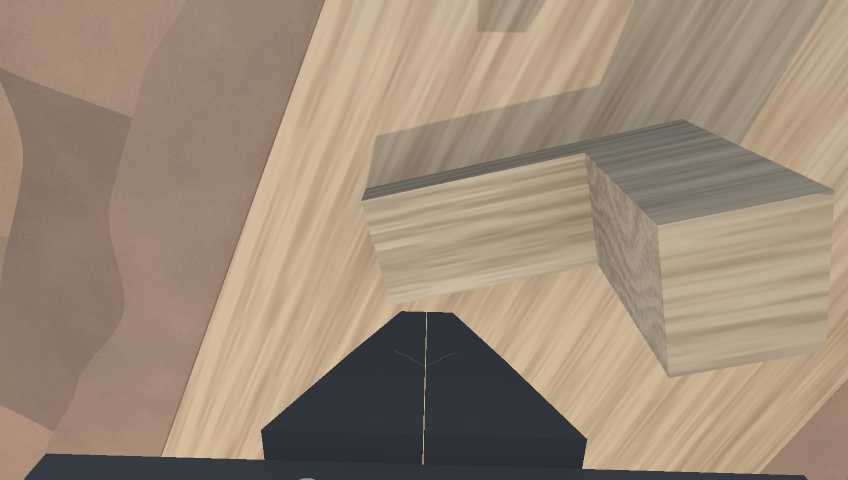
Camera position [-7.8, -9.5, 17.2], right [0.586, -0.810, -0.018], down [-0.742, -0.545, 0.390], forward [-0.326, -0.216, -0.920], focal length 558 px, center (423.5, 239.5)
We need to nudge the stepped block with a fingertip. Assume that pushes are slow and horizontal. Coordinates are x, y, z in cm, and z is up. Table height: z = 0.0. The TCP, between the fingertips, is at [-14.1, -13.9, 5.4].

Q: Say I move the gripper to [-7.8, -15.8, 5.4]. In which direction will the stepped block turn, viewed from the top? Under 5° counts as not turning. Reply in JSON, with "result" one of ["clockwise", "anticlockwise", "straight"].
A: {"result": "clockwise"}

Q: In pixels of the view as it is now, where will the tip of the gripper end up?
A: [666, 187]

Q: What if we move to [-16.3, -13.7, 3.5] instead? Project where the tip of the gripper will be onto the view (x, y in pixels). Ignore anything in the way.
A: [376, 352]

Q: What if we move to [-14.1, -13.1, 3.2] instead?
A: [406, 283]

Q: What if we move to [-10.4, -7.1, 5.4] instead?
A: [263, 44]
